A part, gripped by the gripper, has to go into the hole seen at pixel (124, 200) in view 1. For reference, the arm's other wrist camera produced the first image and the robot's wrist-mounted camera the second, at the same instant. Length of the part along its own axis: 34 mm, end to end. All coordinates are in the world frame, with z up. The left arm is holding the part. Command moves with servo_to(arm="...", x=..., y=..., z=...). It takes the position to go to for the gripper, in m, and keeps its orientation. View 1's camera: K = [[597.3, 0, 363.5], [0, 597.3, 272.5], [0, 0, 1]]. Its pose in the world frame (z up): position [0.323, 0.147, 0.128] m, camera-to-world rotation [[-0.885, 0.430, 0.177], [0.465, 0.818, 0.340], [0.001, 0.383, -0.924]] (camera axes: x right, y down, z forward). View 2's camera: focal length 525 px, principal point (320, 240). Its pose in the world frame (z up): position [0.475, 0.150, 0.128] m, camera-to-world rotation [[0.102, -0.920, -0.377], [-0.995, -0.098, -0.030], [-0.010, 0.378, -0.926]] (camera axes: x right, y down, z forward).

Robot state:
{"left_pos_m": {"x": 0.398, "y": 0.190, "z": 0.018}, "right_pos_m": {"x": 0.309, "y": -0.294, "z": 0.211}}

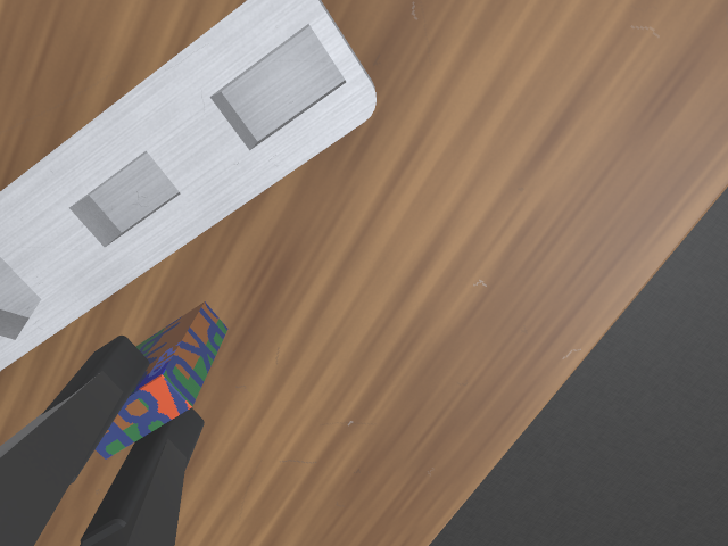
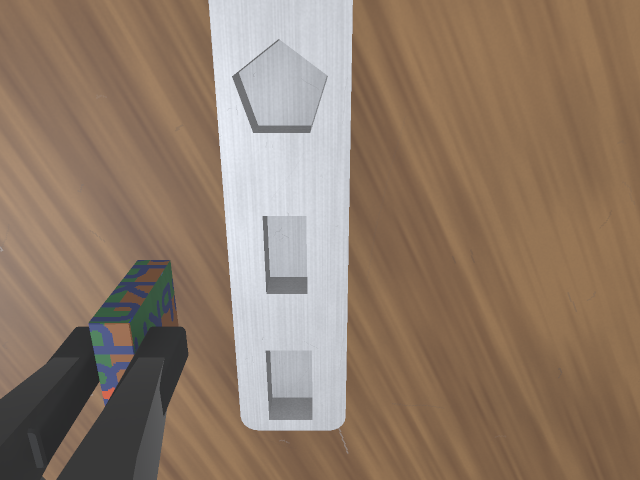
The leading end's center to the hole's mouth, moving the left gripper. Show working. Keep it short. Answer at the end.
Now at {"x": 0.398, "y": 0.190, "z": 0.018}
Move by {"x": 0.004, "y": -0.034, "z": -0.027}
x: 0.398 + 0.004 = 0.402
y: 0.190 - 0.034 = 0.156
z: 0.018 - 0.027 = -0.009
Answer: servo_to(arm="left", x=0.402, y=0.156, z=-0.009)
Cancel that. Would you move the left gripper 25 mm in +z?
servo_to(arm="left", x=0.398, y=0.190, z=0.043)
